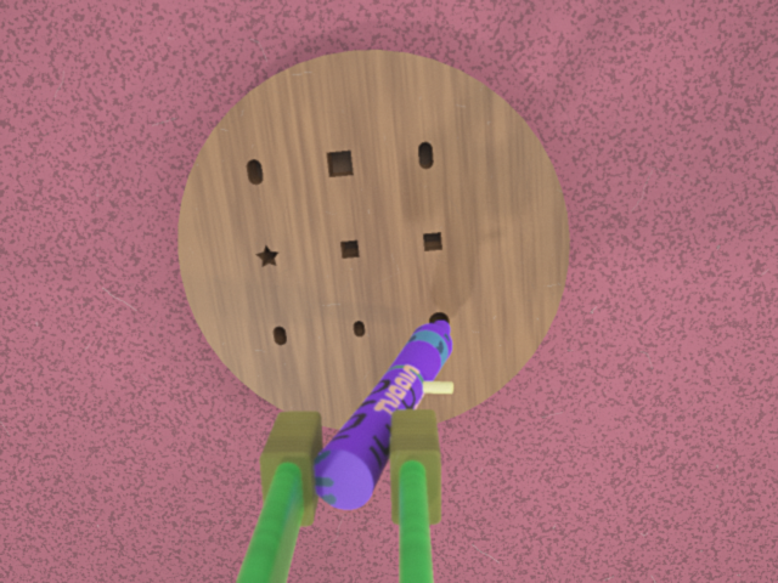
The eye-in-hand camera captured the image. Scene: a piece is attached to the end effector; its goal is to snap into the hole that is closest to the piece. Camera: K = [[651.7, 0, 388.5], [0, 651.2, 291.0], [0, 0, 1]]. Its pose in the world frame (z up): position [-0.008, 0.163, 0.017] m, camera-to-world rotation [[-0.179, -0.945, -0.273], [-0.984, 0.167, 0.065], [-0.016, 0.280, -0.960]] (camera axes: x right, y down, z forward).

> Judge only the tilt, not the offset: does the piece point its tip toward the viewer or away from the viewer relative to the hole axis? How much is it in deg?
away, 3°

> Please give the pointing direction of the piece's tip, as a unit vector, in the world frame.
[-0.06, -0.26, -0.96]

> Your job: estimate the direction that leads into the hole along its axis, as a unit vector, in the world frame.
[0.00, 0.00, -1.00]

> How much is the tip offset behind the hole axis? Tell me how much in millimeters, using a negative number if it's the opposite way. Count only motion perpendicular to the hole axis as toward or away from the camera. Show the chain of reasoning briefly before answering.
Tip at [441, 329], hole at [439, 322]
Gap along the axis ≈ 6.8 mm
Pushed straight in, it lands at [440, 321]
Its miss has a component of 0.6 px toward the viewer
Scale that way ≈ 3.19 px/mm
Offset = 0.6 / 3.19 = 0.2 mm
So: -0.2
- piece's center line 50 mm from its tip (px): [392, 401]
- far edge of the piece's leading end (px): [442, 337]
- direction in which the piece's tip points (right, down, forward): [0.28, -0.26, 0.92]
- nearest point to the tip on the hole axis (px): [440, 329]
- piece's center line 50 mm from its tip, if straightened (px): [455, 407]
